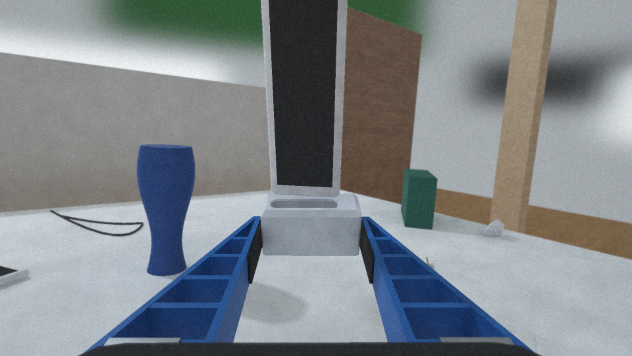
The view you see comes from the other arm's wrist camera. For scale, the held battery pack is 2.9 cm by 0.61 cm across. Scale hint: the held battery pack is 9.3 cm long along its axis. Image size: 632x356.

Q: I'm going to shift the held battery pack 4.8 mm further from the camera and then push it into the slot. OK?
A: No. Twist the held battery pack 6 deg anticlockwise, as seen from its rear end. Then make that move, and slide it straight in.
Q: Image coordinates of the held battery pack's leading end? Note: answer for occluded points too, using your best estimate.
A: [305, 193]
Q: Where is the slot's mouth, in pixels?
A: [304, 203]
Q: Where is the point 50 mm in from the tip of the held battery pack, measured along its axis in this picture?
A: [304, 72]
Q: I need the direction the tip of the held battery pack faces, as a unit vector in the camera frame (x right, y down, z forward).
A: [-0.01, 0.90, 0.43]
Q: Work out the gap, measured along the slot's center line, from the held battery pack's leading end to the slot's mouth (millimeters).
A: 7.7 mm
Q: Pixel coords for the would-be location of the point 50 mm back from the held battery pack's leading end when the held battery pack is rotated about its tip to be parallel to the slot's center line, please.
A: [305, 72]
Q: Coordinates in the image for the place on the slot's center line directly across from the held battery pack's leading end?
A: [304, 188]
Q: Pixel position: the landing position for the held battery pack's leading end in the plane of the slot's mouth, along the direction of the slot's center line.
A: [305, 208]
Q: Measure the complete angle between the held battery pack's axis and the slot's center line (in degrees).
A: 0 deg
